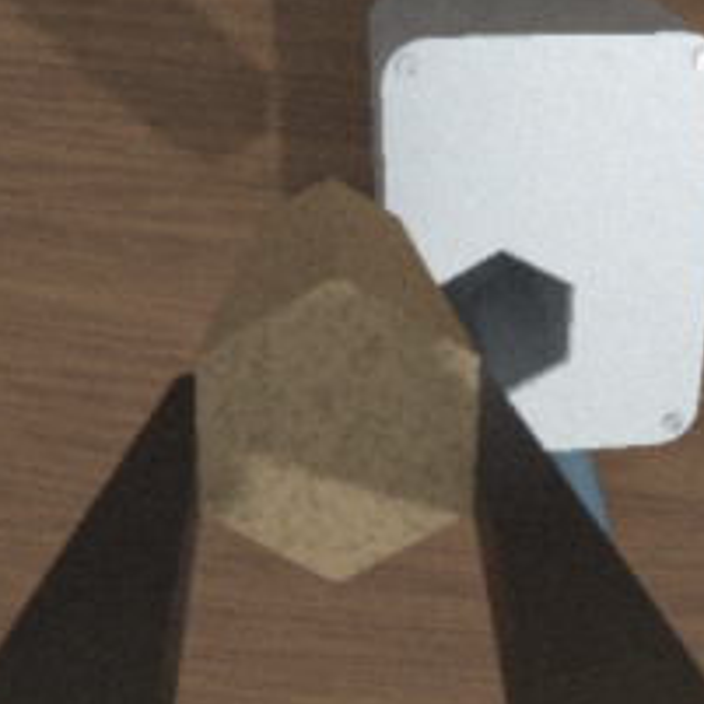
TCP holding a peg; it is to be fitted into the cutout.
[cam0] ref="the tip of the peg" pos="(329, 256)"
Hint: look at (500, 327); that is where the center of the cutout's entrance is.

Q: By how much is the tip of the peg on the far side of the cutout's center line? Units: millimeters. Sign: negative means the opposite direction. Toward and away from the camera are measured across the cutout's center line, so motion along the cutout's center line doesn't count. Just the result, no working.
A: -28.7
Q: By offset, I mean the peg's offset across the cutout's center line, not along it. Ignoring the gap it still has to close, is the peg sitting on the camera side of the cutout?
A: Yes
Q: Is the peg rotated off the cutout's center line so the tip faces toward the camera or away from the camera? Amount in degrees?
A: Away, 14 degrees
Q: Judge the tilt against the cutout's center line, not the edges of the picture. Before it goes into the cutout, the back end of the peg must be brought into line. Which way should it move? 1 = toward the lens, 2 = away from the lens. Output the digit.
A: 2
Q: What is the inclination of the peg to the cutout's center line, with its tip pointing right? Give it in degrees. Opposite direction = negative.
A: -3
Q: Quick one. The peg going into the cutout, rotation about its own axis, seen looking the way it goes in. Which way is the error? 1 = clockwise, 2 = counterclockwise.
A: 1
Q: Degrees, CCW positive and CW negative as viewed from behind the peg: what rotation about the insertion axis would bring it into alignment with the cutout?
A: 3°
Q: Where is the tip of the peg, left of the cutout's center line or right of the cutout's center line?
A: Left
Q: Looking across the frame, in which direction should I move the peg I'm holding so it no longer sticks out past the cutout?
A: To the right.
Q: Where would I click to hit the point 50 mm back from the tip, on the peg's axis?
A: (331, 303)
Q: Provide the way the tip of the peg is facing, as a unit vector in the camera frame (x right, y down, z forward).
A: [0.00, -0.16, 0.99]
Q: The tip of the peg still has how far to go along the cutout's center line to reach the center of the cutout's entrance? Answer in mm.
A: 10.4 mm
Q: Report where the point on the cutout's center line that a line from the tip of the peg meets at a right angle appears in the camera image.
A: (506, 349)
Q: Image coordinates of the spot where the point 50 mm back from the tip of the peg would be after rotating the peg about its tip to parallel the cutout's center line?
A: (332, 377)
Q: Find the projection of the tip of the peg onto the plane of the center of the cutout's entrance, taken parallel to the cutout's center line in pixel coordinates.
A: (329, 236)
